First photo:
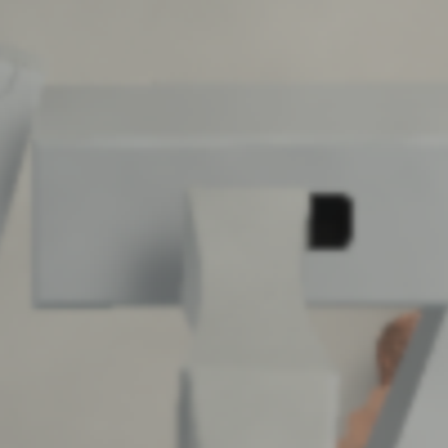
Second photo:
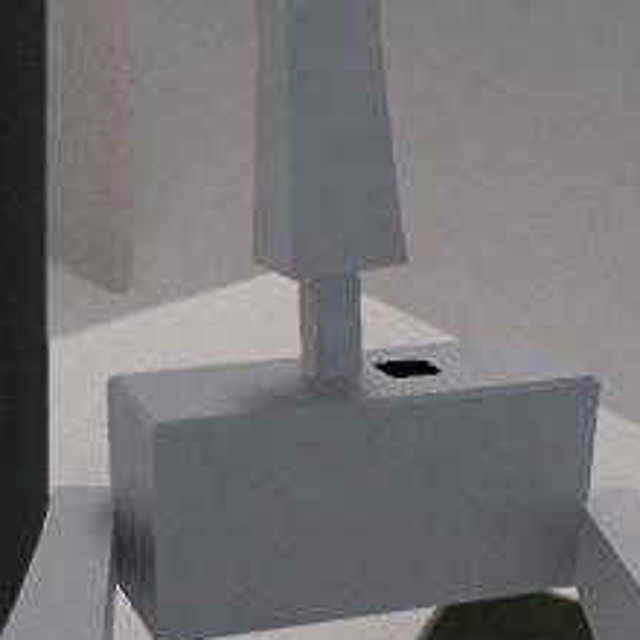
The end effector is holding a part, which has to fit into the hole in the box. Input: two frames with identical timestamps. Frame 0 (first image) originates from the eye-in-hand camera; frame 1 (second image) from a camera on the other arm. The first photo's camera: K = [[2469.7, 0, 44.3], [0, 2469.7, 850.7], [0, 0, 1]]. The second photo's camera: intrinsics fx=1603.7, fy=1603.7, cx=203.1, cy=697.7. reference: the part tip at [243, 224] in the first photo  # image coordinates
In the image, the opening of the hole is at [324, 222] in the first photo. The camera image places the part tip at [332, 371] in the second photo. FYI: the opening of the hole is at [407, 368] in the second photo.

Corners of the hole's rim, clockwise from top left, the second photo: [369, 363], [422, 357], [446, 373], [392, 379]
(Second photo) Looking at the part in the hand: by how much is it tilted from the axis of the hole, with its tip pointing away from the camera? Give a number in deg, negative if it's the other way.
-1.8
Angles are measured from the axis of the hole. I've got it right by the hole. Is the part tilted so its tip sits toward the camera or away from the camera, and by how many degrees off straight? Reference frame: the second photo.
Tip toward the camera, 1.8°
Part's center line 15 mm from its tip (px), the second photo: [322, 148]
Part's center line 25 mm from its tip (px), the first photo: [248, 318]
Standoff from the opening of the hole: 0 mm
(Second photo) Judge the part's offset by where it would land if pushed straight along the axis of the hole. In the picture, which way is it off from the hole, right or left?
left
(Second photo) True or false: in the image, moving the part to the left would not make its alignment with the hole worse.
False
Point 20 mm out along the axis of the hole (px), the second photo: [422, 69]
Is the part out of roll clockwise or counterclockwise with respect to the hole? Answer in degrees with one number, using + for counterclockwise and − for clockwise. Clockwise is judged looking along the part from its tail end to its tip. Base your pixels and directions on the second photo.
-0.7
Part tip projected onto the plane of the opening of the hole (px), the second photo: [332, 376]
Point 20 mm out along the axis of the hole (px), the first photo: [353, 313]
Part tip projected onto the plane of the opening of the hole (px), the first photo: [243, 222]
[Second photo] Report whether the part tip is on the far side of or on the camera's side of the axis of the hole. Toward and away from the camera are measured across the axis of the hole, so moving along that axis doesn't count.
Camera's side
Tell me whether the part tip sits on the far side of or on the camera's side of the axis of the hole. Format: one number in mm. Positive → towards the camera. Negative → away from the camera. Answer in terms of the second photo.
+2
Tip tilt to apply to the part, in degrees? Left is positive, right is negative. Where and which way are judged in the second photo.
+4.1°
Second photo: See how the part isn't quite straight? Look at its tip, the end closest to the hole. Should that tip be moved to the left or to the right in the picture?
Left
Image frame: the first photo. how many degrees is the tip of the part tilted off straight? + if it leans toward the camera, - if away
-4.1°
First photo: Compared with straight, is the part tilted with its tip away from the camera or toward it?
It's tilted with its tip away from the camera.
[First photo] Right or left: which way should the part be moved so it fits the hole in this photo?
right
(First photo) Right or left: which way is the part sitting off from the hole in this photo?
left
